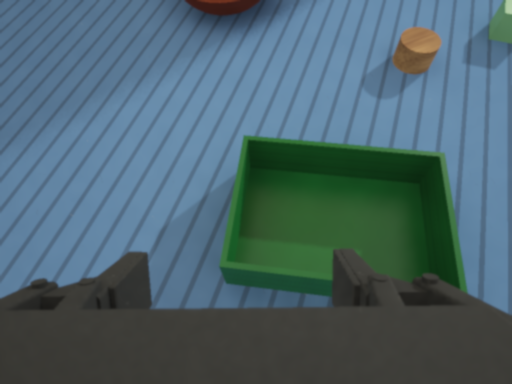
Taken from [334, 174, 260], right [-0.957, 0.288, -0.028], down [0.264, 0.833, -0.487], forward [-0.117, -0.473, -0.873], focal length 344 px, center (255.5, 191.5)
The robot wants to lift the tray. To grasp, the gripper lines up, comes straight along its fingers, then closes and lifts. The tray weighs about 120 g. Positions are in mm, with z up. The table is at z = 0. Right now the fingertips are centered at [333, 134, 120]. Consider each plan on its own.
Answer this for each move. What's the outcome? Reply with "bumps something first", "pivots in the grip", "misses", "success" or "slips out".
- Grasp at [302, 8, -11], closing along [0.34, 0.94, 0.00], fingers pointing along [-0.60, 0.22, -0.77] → bumps something first
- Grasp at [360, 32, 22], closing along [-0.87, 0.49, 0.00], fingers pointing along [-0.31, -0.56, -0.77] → bumps something first
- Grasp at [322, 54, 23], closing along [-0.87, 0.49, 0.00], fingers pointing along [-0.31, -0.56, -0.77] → success
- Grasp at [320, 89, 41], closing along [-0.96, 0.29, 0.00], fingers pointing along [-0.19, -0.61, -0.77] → success
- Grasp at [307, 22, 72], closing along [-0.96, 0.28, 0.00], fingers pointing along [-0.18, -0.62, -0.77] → misses
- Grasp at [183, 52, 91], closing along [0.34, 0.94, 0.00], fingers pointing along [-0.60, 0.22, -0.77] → misses
